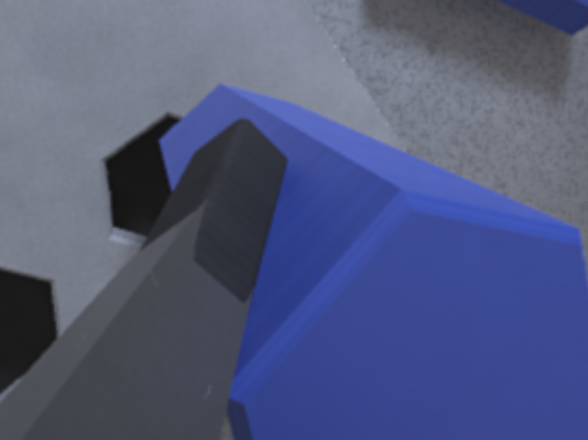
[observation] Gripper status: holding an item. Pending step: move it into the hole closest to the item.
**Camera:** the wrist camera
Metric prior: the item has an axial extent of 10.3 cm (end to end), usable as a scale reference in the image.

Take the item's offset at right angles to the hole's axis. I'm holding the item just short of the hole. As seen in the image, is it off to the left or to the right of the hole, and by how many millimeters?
To the right, 13.1 mm

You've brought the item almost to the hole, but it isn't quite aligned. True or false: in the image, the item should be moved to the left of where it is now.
True

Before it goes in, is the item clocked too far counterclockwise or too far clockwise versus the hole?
counterclockwise

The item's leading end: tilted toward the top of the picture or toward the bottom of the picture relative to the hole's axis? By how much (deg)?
0°

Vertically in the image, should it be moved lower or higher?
Lower

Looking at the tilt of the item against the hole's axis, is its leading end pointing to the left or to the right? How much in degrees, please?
0°
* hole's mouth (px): (176, 186)
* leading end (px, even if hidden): (236, 156)
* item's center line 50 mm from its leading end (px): (287, 216)
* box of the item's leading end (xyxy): [167, 90, 300, 220]

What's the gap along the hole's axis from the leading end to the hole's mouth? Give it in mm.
Can't tell exactly from nearly end-on: roughly 11 to 29 mm. A side view would settle it.
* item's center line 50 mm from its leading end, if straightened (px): (287, 216)
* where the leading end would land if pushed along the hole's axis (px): (227, 144)
